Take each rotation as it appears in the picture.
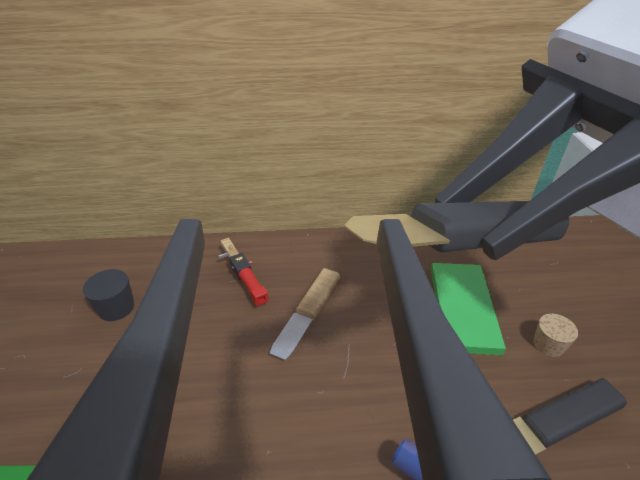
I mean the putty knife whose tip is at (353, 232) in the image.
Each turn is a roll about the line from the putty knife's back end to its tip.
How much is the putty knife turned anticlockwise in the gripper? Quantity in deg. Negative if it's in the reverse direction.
11
